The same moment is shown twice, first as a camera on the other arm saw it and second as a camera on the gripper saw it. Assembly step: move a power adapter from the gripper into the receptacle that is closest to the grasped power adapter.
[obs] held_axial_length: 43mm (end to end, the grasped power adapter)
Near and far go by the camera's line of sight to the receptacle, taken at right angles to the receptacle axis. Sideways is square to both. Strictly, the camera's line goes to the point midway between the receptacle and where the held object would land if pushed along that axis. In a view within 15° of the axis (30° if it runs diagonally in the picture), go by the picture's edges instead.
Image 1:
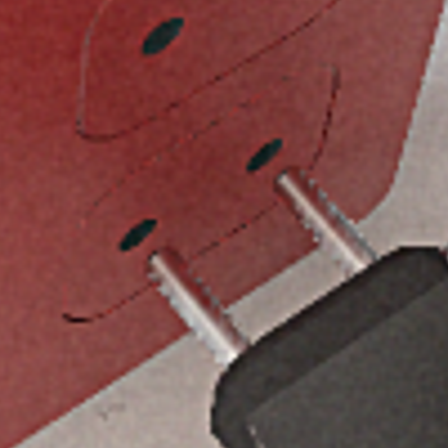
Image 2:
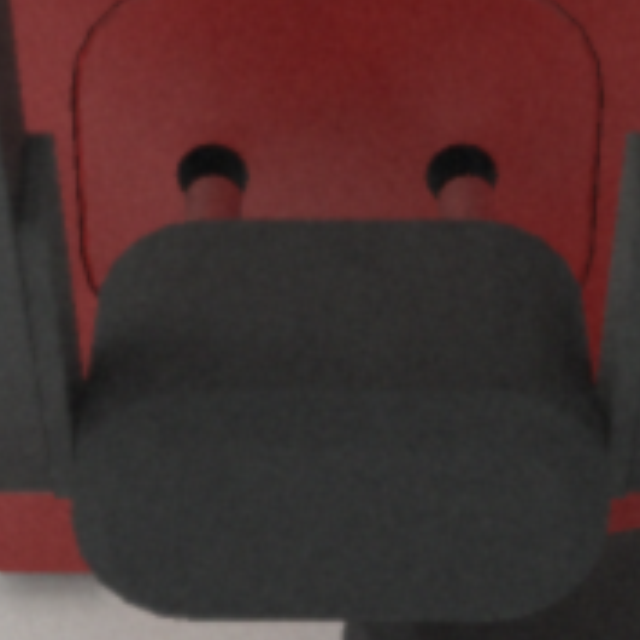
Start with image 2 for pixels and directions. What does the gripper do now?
It's lined up and straight, so guide it straight in.
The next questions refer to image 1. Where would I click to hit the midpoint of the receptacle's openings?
(201, 194)
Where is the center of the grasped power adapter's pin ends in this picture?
(221, 216)
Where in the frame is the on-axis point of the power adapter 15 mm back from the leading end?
(303, 311)
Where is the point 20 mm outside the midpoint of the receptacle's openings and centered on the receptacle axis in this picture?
(309, 322)
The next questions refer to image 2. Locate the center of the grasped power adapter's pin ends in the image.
(340, 198)
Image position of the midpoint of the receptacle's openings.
(337, 175)
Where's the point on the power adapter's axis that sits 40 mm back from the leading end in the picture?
(340, 501)
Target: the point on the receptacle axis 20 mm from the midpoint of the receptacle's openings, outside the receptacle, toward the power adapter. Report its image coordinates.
(336, 309)
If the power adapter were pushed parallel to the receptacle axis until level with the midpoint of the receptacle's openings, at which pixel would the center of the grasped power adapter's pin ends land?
(340, 176)
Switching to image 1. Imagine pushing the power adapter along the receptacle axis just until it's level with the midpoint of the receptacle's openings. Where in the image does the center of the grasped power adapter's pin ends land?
(203, 194)
